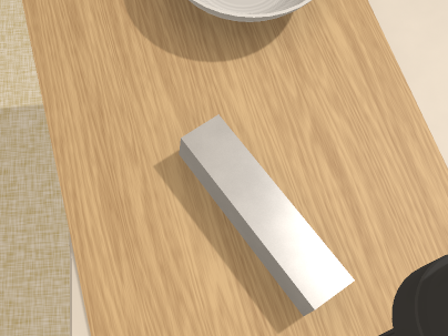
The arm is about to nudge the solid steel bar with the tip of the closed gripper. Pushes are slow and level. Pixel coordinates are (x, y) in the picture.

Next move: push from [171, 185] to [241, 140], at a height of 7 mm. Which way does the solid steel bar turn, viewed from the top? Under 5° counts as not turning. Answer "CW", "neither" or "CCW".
CW
